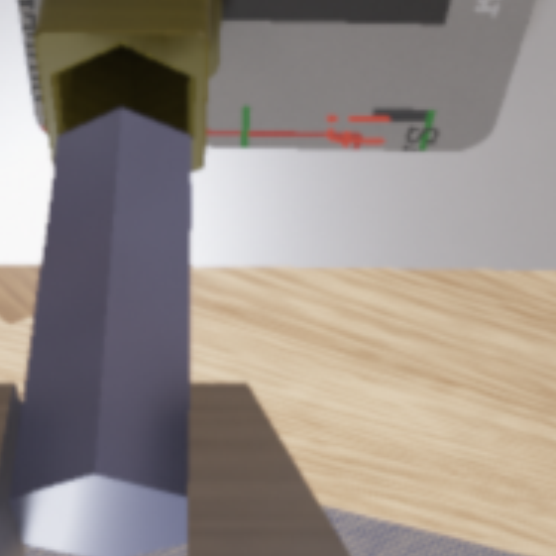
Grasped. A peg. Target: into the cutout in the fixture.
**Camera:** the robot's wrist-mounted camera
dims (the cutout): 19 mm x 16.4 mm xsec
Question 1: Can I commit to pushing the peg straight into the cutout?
No. Move the peg 0.8 mm left. Then guide it straight in.
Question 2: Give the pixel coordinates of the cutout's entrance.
(124, 107)
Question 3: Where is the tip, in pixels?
(126, 164)
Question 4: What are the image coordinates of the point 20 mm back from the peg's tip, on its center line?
(118, 296)
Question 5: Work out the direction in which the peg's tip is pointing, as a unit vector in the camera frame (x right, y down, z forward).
[-0.01, -0.76, 0.65]
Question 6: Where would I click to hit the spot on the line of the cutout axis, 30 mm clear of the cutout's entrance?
(108, 293)
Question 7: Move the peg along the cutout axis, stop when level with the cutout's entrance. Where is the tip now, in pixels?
(130, 108)
